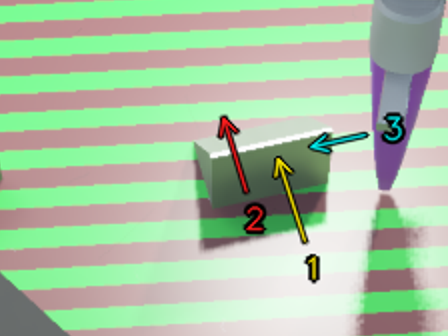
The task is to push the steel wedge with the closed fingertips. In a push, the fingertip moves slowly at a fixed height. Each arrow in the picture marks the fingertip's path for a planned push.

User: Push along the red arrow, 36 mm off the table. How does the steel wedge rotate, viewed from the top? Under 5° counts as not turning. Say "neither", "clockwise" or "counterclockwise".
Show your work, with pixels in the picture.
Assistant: The push goes from (246, 191) to (223, 118).
In the picture, it goes mostly up.
The center of mass is at (264, 155). Projected to the push's height, it's at (264, 128).
The push's line passes left of the center of mass.
Pushing up, left of the center of mass, turns it clockwise.
Answer: clockwise
